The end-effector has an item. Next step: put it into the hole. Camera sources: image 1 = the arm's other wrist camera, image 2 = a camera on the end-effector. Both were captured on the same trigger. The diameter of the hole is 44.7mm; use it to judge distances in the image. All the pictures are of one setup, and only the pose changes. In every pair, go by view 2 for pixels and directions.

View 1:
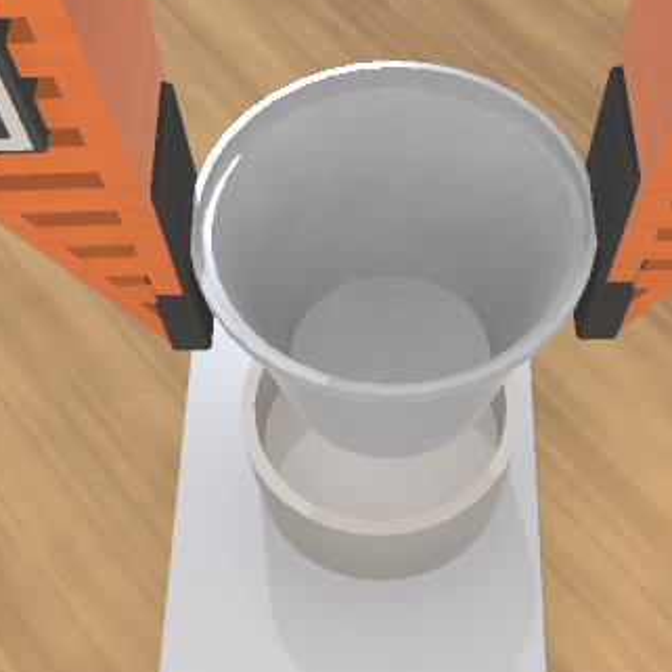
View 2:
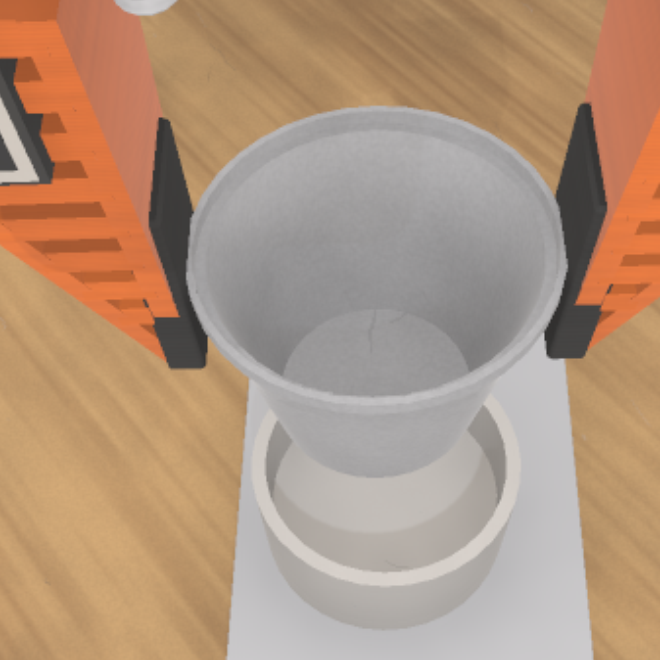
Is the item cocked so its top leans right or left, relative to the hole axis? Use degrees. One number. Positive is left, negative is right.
0
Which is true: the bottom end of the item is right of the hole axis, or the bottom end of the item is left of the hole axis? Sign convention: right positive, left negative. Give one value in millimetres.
-1.8
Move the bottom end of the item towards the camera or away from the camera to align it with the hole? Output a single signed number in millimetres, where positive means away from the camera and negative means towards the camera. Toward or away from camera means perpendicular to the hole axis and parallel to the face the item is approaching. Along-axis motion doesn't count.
-3.0
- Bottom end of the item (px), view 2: [375, 389]

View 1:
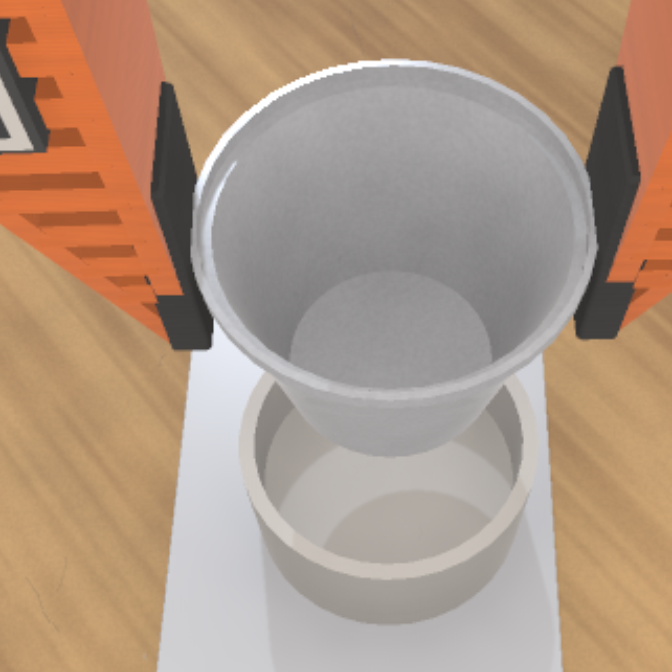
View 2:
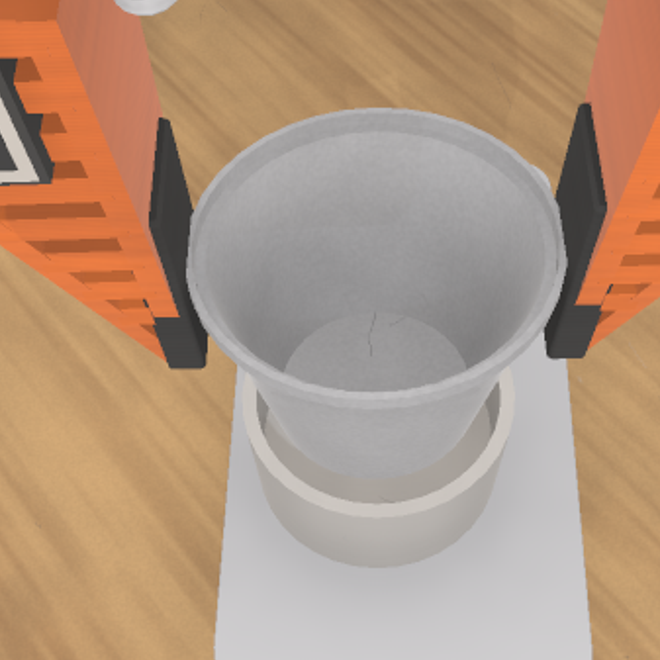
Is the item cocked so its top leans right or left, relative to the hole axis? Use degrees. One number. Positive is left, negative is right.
0
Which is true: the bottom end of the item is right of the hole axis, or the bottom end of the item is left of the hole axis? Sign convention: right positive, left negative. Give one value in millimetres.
-0.4
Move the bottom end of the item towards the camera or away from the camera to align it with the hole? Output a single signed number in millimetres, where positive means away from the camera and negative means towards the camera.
7.3
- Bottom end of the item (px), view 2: [375, 391]

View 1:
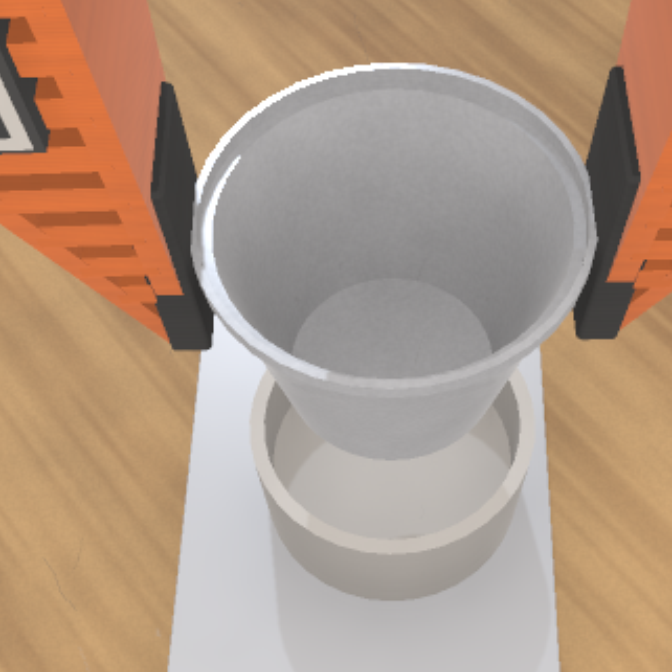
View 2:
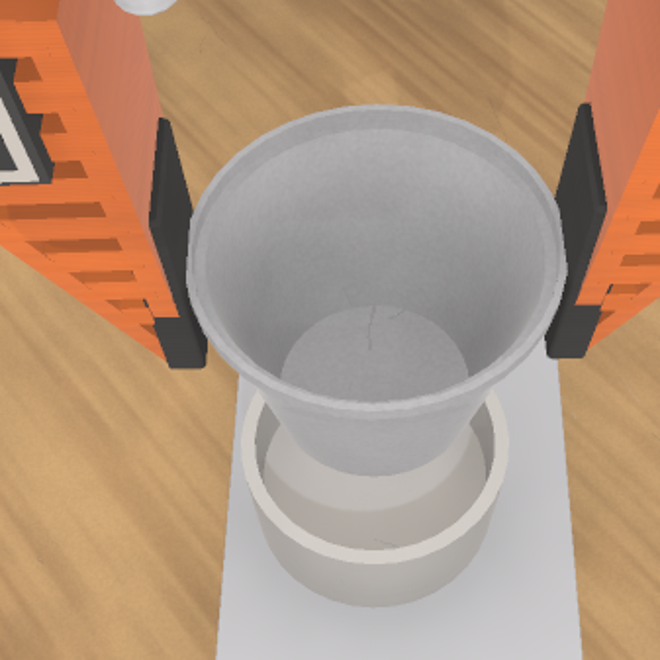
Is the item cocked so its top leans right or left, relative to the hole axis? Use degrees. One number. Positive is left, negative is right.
0
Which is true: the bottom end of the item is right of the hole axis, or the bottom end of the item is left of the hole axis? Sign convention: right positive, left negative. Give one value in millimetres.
0.0
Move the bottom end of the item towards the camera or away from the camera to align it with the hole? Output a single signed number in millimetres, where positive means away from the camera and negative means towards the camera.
0.0
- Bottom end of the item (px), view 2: [374, 386]
